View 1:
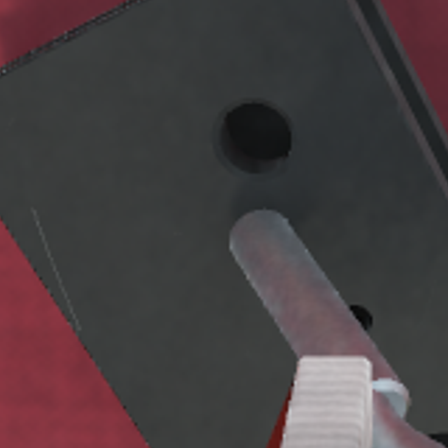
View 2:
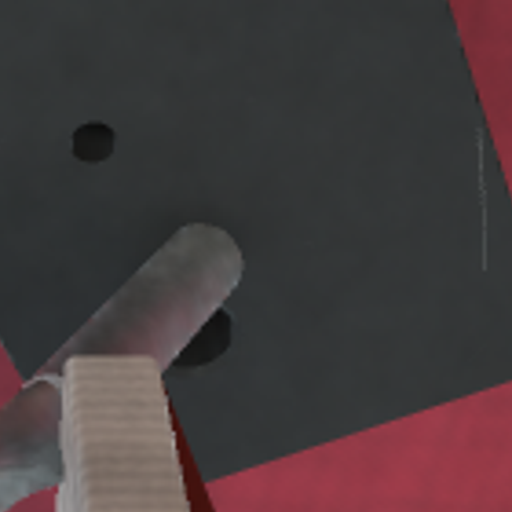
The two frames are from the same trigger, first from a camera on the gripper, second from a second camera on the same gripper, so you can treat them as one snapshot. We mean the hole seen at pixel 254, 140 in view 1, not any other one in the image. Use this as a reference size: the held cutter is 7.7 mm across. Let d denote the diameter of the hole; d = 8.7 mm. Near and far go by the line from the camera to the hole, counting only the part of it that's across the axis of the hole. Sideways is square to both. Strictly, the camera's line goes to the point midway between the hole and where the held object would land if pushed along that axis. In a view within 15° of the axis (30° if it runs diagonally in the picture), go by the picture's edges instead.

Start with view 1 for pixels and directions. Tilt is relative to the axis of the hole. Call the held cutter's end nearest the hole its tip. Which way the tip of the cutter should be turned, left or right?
It should be turned to the right.
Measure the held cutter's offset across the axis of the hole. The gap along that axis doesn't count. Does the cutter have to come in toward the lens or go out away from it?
in
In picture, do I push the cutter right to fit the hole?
No
